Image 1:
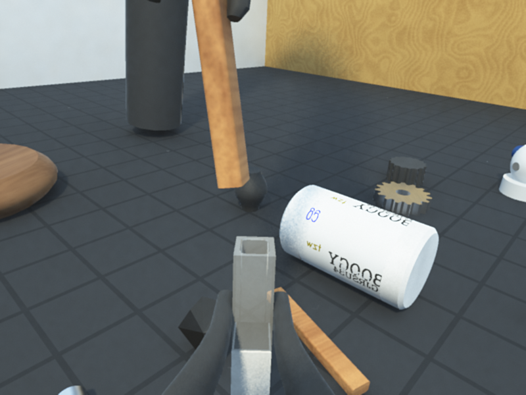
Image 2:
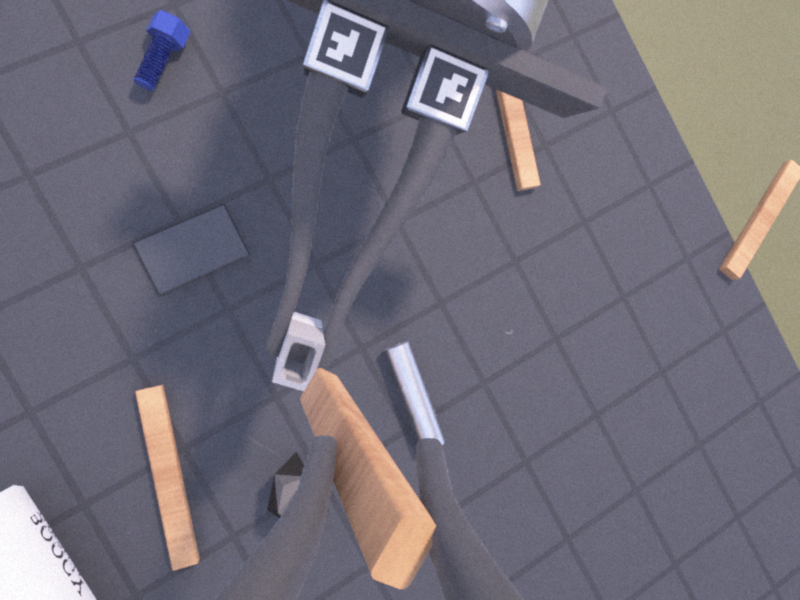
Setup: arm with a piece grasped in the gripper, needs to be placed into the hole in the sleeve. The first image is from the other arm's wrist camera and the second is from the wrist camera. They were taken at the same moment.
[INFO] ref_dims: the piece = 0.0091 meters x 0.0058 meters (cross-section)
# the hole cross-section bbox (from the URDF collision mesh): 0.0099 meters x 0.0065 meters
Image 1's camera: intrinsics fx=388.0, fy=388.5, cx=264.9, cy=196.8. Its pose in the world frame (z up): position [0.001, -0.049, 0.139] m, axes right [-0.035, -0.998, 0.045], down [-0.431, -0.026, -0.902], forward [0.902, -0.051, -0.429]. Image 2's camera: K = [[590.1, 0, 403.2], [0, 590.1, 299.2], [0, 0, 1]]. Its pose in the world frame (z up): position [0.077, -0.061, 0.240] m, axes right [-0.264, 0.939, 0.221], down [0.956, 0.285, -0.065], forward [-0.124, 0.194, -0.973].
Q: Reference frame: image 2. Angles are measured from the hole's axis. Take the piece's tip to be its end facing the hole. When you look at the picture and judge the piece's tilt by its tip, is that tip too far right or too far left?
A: The tip is too far left.

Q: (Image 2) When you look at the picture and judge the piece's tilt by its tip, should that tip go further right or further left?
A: The tip should go further right.

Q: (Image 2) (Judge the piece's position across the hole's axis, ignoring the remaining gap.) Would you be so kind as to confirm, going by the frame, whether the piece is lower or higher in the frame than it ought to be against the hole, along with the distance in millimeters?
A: Lower, 3 mm

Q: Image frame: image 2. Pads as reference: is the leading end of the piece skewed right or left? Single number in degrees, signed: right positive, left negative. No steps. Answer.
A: -15.5

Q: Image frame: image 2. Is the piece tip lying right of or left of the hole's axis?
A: right

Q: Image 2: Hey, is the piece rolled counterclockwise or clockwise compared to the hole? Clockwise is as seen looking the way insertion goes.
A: clockwise

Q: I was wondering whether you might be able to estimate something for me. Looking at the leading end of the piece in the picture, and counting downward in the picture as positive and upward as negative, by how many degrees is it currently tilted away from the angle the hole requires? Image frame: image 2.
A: -2.2°

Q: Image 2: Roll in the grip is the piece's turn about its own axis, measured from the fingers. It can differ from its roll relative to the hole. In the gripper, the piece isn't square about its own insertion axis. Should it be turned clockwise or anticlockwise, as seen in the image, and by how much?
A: anticlockwise, 29.3°

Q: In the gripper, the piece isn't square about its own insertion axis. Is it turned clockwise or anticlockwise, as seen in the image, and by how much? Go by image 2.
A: clockwise, 29.3°
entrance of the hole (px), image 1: (254, 245)
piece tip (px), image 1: (234, 183)
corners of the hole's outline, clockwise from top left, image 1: (242, 238), (267, 239), (268, 253), (240, 252)
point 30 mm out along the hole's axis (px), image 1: (259, 119)
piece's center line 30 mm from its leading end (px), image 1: (216, 48)
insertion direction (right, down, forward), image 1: [-0.04, 0.97, 0.24]
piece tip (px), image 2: (319, 389)
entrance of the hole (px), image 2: (298, 363)
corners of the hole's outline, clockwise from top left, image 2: (292, 341), (317, 349), (304, 385), (280, 378)
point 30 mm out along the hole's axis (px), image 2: (296, 398)
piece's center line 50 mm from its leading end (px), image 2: (373, 491)
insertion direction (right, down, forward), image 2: [-0.16, -0.13, 0.98]
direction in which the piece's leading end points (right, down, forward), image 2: [-0.30, -0.17, 0.94]
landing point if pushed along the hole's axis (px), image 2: (317, 372)
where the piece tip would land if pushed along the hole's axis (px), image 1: (233, 243)
